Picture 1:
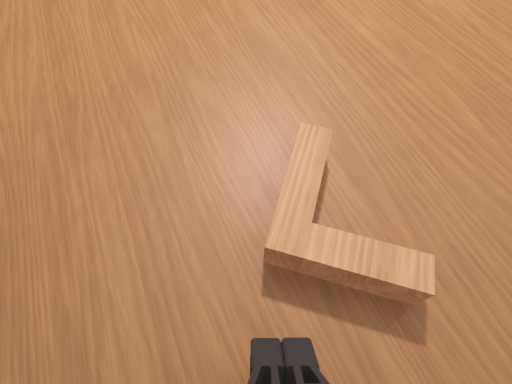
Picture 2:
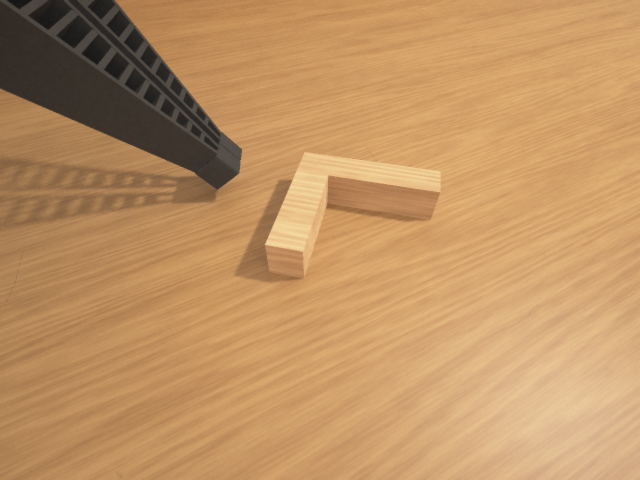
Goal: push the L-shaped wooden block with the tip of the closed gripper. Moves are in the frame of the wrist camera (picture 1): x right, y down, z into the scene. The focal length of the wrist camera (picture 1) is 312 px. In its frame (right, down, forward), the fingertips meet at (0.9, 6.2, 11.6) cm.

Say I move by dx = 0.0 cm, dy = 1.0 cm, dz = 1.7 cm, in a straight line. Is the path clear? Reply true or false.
false

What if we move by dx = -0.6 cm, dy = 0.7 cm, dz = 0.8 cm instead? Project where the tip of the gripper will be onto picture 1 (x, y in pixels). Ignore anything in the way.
(264, 366)
